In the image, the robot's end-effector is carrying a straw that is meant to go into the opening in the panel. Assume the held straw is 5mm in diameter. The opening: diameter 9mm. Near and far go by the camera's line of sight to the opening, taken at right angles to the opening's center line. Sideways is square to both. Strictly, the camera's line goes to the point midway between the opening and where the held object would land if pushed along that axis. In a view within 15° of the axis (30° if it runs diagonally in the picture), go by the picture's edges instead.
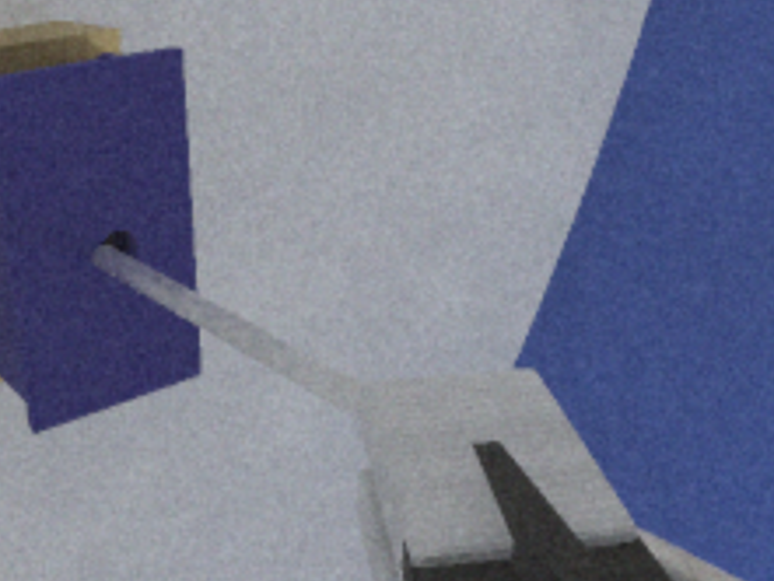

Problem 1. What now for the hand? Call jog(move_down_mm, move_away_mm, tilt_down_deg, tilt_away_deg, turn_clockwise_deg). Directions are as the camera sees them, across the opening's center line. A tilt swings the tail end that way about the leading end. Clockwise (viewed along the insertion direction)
jog(-2.5, 2.9, 0, 0, 0)
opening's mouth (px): [119, 250]
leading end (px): [103, 256]
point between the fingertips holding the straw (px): [444, 444]
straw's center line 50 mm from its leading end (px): [247, 338]
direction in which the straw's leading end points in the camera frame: [-0.55, -0.24, 0.80]
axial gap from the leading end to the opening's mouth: 0 mm
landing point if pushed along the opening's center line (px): [103, 255]
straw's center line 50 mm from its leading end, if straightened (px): [247, 338]
